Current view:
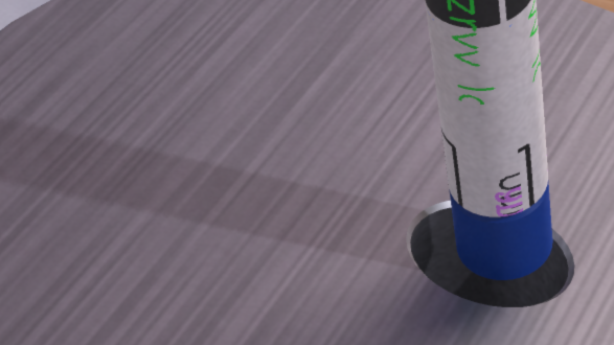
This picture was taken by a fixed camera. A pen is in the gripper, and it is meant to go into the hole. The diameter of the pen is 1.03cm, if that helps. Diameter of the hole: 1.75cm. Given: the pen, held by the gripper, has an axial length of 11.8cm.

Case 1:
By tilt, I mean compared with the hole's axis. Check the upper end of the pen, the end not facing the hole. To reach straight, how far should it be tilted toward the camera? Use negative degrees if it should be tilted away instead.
-16.6°
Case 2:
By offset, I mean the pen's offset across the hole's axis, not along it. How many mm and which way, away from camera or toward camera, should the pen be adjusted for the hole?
0.9 mm away from the camera.
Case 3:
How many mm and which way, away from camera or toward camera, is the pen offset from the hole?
0.9 mm toward the camera.
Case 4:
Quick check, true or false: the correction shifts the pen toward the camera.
False
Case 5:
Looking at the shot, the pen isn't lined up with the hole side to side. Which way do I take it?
Left
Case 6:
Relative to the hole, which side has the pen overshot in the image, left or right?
Right
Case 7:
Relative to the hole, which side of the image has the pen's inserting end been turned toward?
Right
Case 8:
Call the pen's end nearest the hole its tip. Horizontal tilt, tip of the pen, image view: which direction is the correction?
Left
